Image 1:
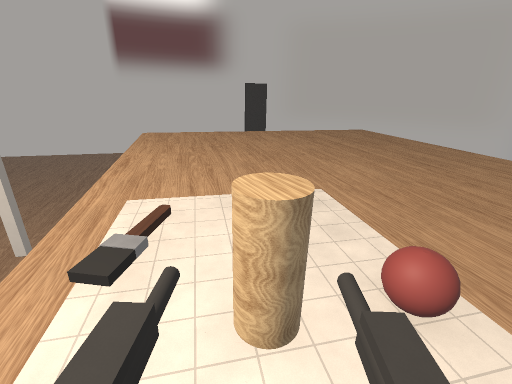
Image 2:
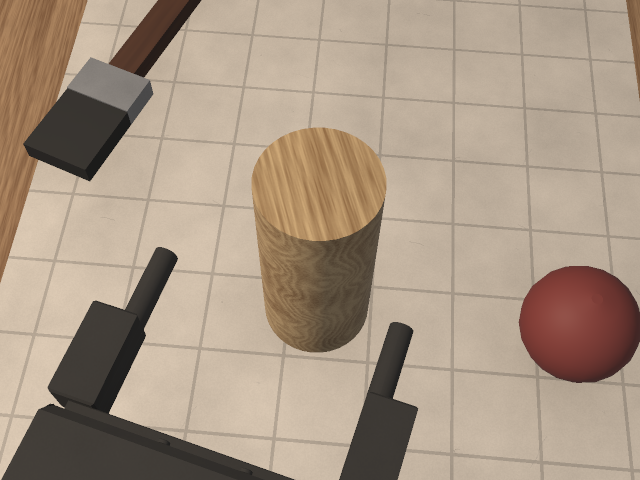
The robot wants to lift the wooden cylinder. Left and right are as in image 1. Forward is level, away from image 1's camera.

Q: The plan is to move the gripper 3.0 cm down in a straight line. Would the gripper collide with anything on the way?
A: No.
